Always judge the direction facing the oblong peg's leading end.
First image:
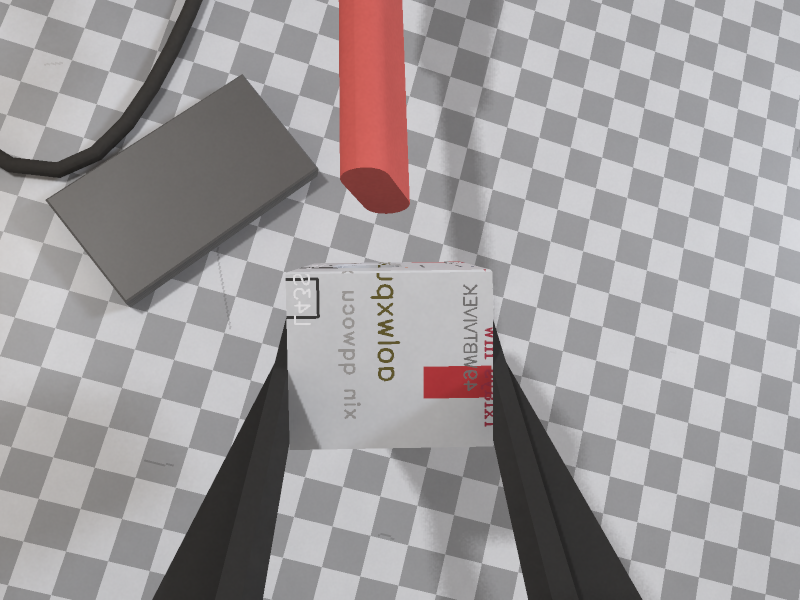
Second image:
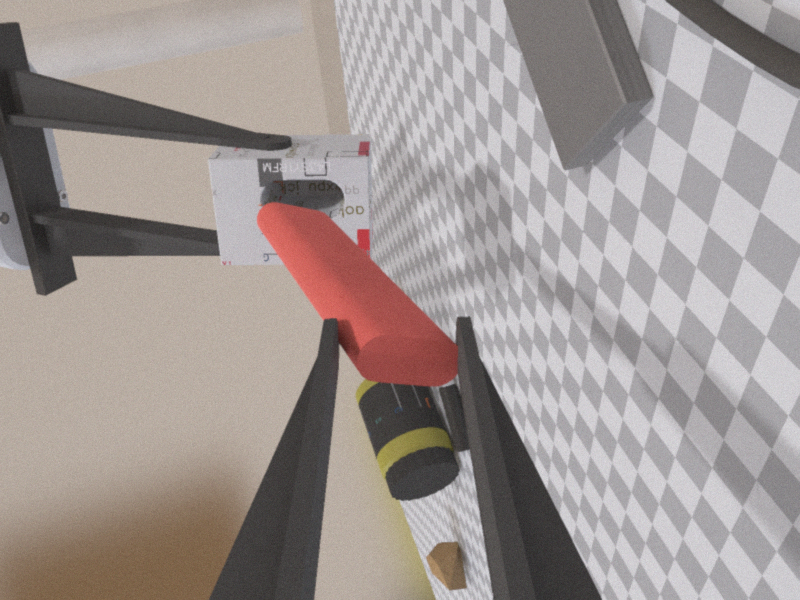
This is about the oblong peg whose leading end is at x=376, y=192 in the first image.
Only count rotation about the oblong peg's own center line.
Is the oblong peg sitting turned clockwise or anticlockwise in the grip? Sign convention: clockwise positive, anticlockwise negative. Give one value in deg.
-19
